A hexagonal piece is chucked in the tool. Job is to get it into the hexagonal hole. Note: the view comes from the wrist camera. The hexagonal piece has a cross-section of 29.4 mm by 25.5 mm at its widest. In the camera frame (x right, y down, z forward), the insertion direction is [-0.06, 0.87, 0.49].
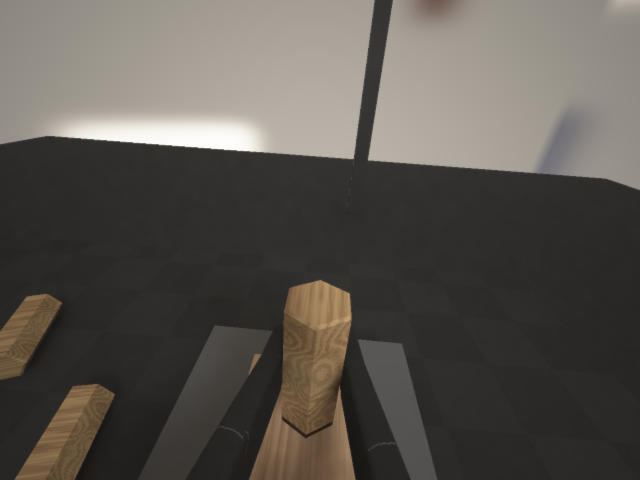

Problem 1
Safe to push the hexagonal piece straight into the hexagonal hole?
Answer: Yes. It's lined up and straight, so guide it straight in.
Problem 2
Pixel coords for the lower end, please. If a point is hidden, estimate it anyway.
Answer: (308, 404)
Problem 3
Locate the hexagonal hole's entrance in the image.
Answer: (308, 407)
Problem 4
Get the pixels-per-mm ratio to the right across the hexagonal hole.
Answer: 1.9
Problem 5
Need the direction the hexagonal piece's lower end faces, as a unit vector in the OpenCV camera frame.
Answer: [-0.07, 0.87, 0.48]
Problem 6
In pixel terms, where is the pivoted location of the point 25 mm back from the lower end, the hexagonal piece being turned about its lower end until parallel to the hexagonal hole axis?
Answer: (311, 373)
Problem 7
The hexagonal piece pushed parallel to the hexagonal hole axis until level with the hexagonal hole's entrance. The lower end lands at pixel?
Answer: (308, 407)
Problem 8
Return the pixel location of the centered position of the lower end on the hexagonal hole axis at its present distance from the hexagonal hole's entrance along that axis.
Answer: (308, 404)
